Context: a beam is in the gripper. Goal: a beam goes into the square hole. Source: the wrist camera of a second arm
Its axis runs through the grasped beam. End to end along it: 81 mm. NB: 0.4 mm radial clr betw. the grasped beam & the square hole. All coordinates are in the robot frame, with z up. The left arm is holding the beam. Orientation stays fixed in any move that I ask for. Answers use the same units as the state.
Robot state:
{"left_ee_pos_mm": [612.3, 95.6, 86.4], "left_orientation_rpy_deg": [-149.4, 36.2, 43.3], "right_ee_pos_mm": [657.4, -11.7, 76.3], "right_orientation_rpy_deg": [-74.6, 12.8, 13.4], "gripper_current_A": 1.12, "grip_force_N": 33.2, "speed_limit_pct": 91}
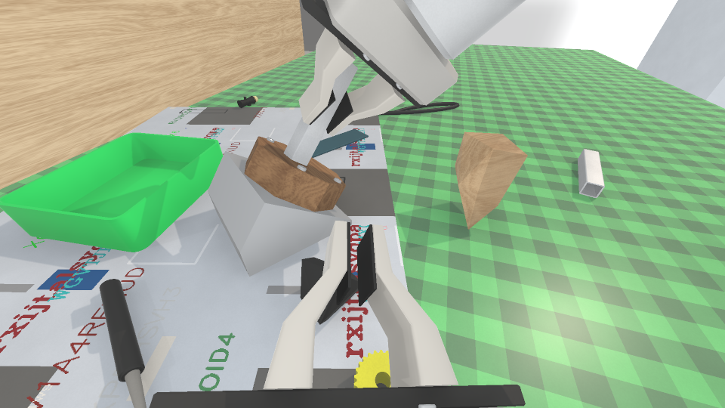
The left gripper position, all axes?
[612.3, 95.6, 86.4]
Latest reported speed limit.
91%
